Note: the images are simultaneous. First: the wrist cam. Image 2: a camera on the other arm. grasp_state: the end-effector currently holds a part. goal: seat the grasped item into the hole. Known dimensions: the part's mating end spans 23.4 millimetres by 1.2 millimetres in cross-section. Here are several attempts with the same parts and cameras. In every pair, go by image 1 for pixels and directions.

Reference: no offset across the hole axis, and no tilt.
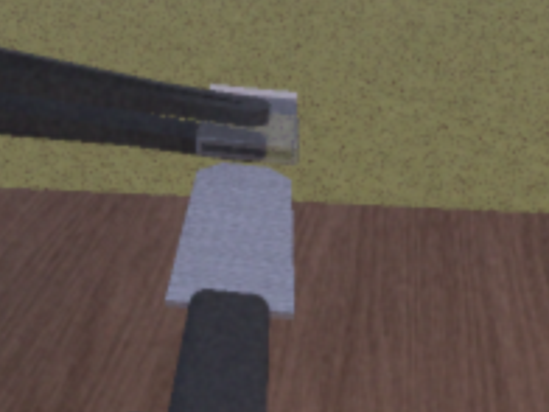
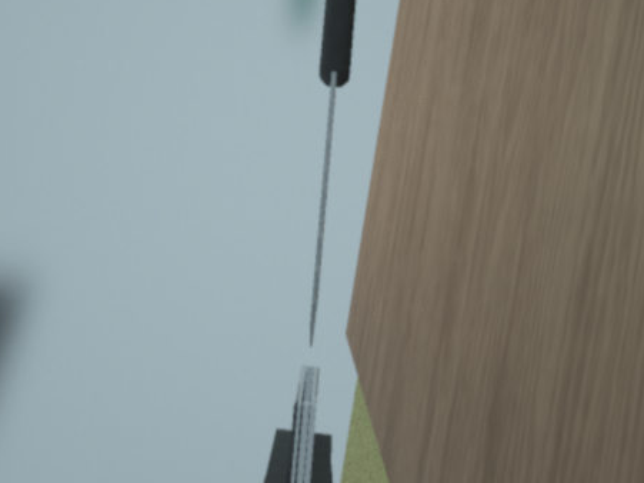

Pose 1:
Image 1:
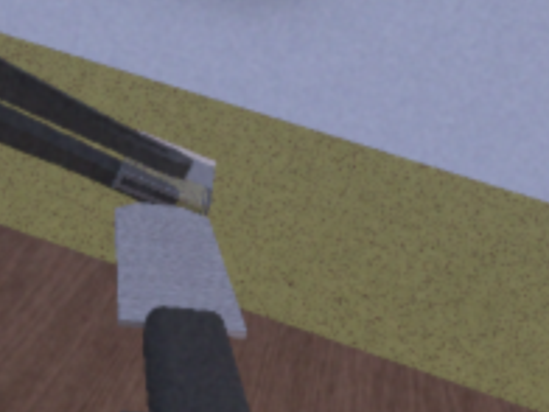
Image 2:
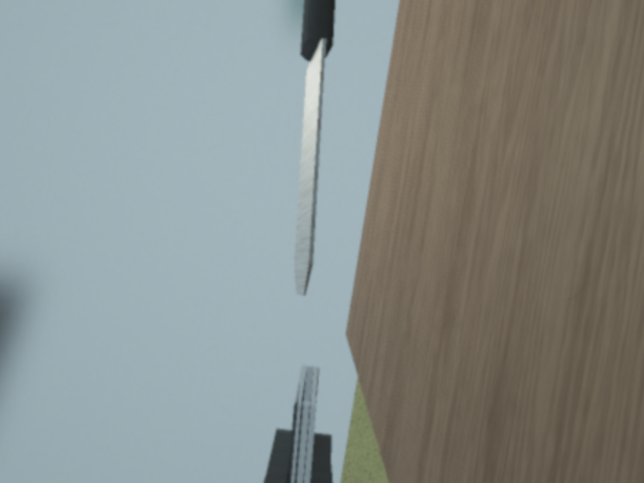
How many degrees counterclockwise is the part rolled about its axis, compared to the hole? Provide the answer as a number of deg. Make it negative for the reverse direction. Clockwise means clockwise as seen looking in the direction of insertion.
13
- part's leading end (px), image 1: [160, 206]

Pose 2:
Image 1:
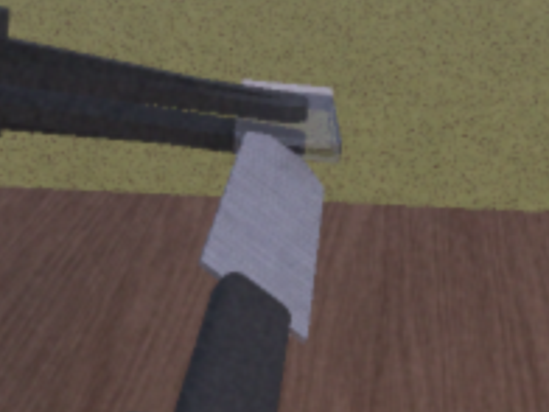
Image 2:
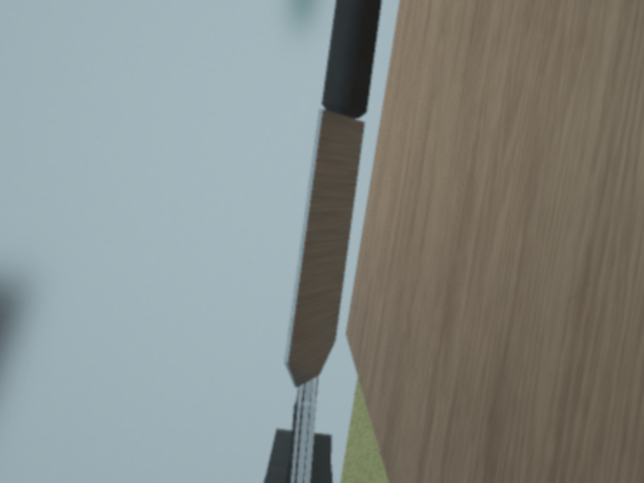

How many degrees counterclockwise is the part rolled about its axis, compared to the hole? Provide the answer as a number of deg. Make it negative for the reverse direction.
-31
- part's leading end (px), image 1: [286, 149]
